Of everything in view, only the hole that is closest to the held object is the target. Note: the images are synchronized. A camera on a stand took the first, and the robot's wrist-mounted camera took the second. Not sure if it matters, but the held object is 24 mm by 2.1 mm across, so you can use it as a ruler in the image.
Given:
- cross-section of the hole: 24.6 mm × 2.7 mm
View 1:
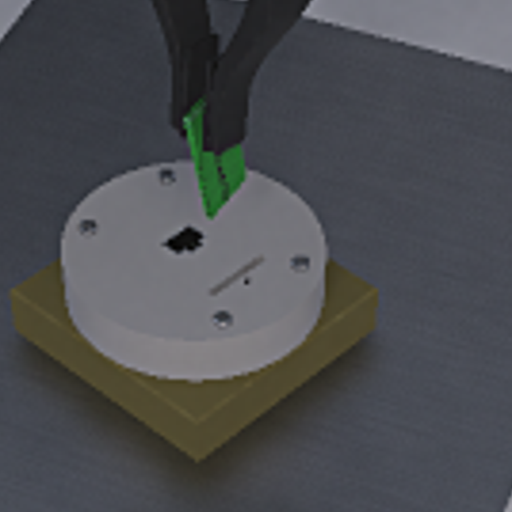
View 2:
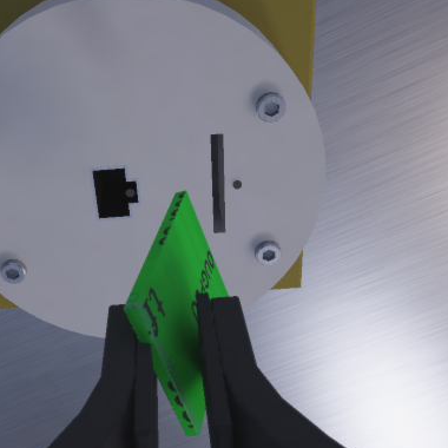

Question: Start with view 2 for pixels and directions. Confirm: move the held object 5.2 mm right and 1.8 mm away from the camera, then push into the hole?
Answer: No. Swing the held object's rear end 15 deg right, pivoting on its leading end. Twist it 17 deg clockwise, as seen from its rear end. Then make that move, and guide it straight in.
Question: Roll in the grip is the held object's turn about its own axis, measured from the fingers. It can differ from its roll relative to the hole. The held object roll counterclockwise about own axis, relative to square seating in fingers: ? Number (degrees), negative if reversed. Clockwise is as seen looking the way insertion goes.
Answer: 17
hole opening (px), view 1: (237, 275)
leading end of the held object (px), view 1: (227, 198)
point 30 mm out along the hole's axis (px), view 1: (237, 196)
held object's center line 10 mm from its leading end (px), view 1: (220, 167)
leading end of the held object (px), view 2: (203, 247)
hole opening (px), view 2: (218, 185)
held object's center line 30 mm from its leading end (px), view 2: (166, 365)
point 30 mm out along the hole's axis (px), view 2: (237, 263)
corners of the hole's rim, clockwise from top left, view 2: (210, 134), (223, 133), (225, 232), (213, 233)
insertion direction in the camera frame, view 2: [-0.02, -0.48, 0.88]
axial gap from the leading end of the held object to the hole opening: 25.6 mm
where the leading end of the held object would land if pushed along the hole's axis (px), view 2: (193, 183)
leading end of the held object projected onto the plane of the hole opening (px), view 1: (227, 265)
